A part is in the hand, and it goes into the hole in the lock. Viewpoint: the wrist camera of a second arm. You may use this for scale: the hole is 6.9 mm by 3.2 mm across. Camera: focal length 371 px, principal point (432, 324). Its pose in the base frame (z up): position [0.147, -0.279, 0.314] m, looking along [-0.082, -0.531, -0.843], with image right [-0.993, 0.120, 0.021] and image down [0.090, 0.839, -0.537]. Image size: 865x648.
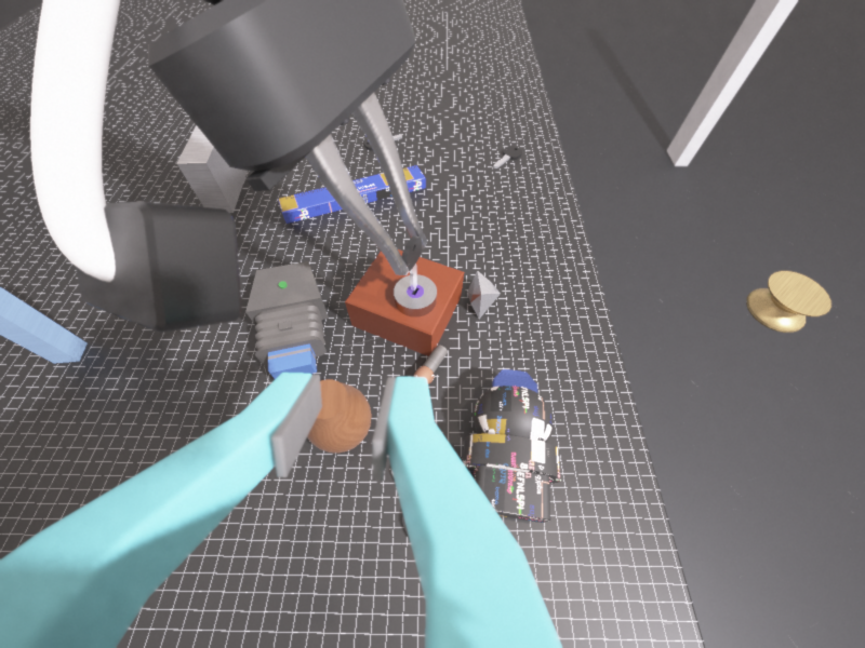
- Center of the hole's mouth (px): (415, 291)
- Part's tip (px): (413, 289)
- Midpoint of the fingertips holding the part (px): (412, 259)
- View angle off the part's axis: 38 degrees
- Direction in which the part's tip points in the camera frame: [-0.02, 0.54, 0.84]
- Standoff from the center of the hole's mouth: 1.2 mm
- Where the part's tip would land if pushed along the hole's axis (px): (413, 290)

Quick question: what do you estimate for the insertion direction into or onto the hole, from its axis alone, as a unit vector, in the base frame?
[0.00, 0.00, -1.00]

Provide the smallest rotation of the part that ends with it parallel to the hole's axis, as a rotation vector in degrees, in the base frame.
[0, 0, 0]

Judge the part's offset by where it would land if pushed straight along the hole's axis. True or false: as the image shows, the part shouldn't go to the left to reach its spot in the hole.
True

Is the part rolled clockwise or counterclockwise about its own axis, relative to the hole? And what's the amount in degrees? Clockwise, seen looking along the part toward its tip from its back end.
Unclear from this view: probably between 14 degrees clockwise and 21 degrees counterclockwise. A closer look or another angle would help.

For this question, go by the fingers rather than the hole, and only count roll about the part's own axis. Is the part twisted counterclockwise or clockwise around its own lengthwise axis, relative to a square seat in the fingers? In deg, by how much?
Unclear from this view: probably between 9 degrees clockwise and 27 degrees counterclockwise. I'd look again from closer, or from another side.
